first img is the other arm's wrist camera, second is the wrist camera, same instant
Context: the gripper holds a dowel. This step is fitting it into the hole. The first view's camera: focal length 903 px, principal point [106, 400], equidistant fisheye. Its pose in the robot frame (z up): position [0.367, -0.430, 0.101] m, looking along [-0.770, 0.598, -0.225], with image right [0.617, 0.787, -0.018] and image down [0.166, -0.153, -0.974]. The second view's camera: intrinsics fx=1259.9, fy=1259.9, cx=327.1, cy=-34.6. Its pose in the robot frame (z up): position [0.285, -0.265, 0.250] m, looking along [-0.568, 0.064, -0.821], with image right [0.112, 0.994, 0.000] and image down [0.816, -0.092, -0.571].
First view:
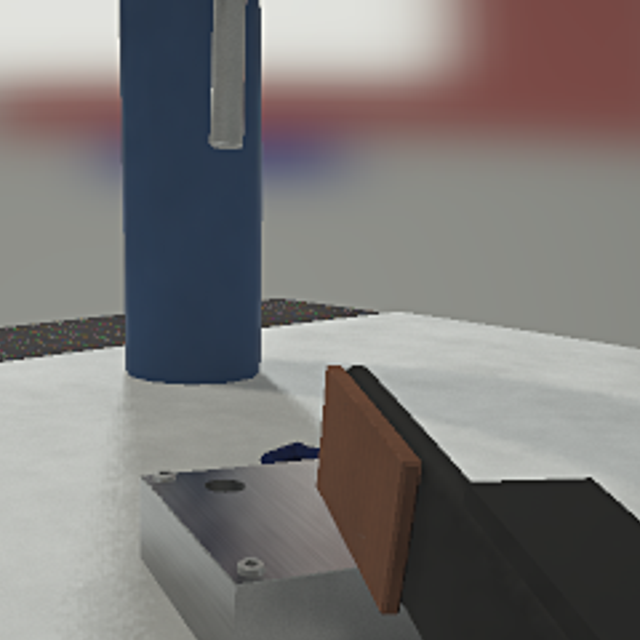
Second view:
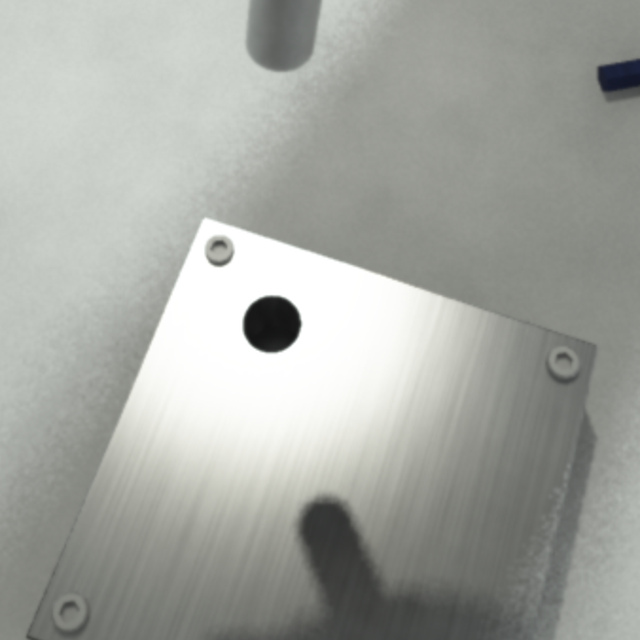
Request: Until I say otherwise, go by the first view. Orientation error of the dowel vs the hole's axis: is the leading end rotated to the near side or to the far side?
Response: Near side

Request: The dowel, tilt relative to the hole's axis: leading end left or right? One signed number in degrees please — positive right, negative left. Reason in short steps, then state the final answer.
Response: Leading end at [226, 147]
30 mm back along its center line: [229, 36]
If it were straight, that would be at [224, 33]
The difference has a component of 4.8 px right
At about 3.84 px/mm, that's 4.8 / 3.84 = 1.2 mm
Its top leans asin(1.2 / 30) = 2° that way, so its leading end points left
Answer: -2

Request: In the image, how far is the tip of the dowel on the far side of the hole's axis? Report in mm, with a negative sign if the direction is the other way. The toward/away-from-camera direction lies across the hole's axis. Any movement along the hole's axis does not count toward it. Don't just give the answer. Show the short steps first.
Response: The first view: leading end at [226, 147], hole at [225, 485]
The second view: leading end at [279, 46], hole at [271, 323]
Let g be the gap along the axis, d the offset away from the first view's camera, and s the offset to the right in the first view
s ≈ 0.0 mm
In the first view it looks 86.4 mm out along the axis: 0.95 g + 0.32 d = 86.4
In the second view it looks 4.7 mm across the axis (right is positive): 0.73 d + 0.69 s = 4.7
Solving: g = 88.8 mm, d = 6.4 mm
Answer: 6.4
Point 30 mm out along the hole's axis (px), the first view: [226, 375]
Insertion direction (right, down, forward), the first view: [0.02, 0.97, 0.22]
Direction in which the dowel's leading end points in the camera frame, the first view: [-0.04, 0.99, 0.12]
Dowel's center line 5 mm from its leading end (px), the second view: [282, 22]
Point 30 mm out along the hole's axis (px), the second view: [265, 261]
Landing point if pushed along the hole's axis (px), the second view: [294, 297]
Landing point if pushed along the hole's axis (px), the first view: [225, 478]

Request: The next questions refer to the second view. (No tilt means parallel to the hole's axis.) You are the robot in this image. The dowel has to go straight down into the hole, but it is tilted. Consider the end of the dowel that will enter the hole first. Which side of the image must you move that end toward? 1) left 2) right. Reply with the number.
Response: 2

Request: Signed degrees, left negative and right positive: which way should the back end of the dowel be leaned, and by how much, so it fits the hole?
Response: -6°

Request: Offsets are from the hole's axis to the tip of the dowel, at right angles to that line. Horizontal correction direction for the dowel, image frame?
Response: left

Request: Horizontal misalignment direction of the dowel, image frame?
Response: right
